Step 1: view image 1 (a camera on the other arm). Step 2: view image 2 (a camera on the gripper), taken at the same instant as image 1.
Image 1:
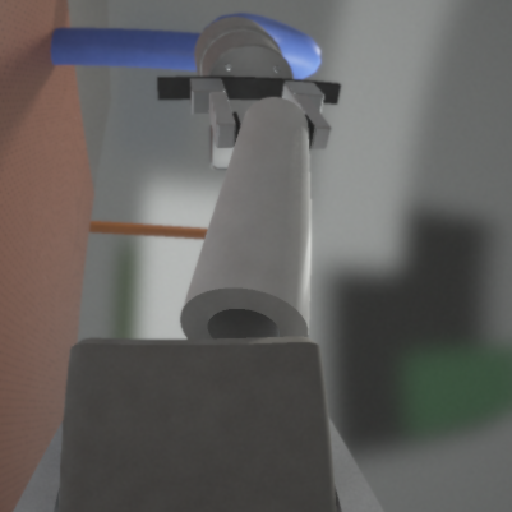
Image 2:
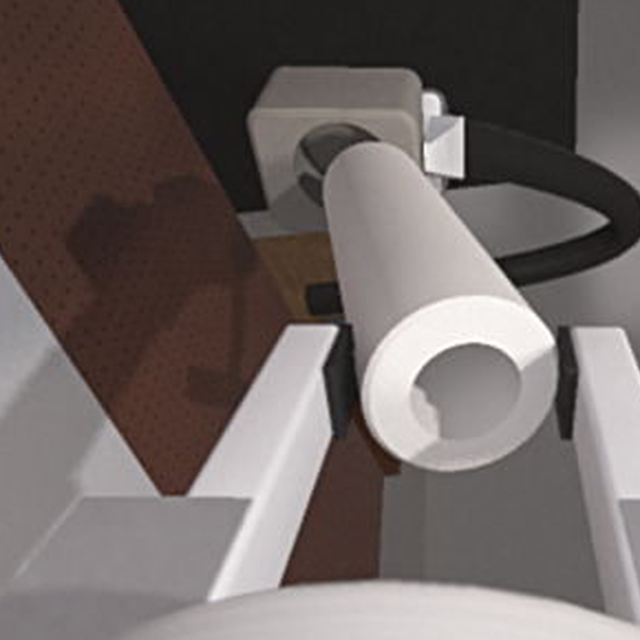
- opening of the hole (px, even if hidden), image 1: (203, 367)
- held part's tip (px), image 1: (243, 332)
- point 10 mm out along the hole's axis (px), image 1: (202, 334)
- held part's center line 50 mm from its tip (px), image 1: (261, 223)
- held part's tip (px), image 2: (375, 194)
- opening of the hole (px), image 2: (345, 172)
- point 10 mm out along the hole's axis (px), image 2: (341, 185)
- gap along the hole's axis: 9.1 mm
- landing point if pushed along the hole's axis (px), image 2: (377, 182)
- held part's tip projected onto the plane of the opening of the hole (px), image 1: (245, 363)
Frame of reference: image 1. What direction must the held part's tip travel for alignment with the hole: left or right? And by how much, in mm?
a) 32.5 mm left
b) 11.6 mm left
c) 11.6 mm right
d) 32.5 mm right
b
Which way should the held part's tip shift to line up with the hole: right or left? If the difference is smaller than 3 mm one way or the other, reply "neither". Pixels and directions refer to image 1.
left
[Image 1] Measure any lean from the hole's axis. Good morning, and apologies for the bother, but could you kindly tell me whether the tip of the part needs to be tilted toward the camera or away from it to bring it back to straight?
Away
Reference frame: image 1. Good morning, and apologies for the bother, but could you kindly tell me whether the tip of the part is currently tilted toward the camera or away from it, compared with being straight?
Toward
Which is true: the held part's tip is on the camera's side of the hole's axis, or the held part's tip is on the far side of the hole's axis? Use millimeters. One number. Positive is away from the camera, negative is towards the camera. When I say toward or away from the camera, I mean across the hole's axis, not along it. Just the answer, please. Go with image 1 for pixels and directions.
-3.1
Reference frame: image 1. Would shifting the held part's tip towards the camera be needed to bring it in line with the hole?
no
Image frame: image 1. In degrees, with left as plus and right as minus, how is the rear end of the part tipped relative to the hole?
-12.1°
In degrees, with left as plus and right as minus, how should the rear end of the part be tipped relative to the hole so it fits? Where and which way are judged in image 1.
+12.1°
